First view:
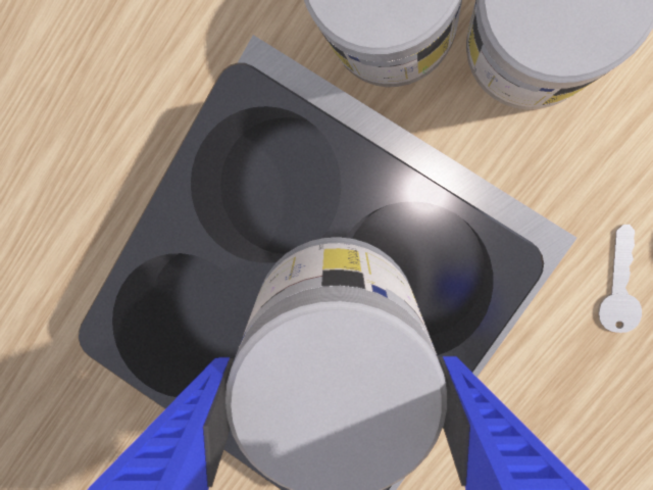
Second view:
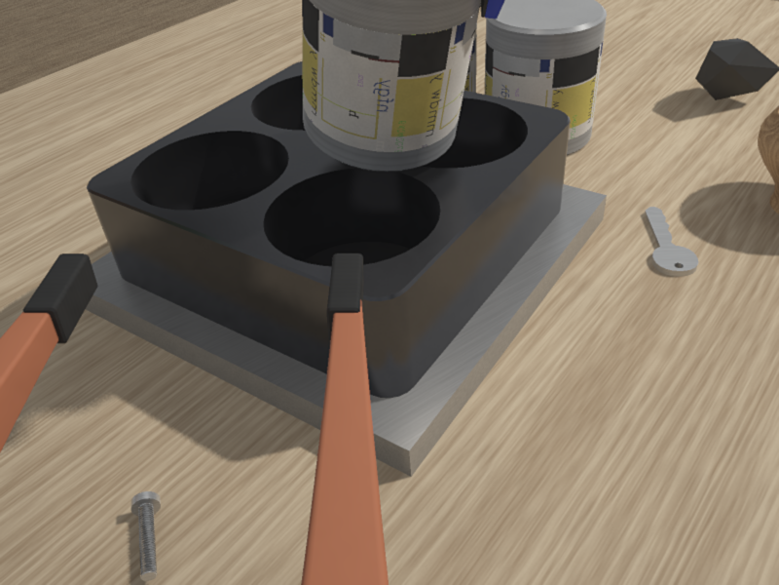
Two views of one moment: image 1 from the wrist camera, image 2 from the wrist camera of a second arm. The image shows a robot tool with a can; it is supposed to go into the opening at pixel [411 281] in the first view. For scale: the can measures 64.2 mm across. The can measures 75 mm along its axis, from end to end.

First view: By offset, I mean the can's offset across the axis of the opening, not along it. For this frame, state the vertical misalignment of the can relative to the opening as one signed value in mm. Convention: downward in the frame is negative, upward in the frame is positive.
-12 mm

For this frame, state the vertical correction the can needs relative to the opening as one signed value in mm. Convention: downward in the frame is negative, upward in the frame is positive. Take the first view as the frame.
+12 mm

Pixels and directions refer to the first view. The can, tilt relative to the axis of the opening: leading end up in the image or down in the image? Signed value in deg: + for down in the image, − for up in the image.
-10

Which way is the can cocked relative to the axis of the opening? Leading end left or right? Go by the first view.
left

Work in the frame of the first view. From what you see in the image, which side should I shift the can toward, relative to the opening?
The right

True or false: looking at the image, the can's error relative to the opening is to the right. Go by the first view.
False
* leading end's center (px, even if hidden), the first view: (335, 311)
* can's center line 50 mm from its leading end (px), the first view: (336, 368)
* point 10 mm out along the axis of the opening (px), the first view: (410, 285)
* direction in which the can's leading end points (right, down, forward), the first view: [0.00, -0.27, 0.96]
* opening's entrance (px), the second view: (451, 130)
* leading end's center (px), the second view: (379, 124)
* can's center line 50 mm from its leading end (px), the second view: (390, 12)
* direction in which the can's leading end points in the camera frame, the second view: [-0.09, 0.64, 0.76]
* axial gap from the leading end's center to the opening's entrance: 10 mm
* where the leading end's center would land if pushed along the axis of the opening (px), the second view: (381, 146)
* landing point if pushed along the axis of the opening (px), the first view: (339, 306)

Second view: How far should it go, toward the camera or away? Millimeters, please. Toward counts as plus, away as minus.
-11 mm

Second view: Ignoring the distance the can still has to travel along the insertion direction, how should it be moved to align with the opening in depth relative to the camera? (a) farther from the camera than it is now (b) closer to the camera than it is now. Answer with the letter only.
a
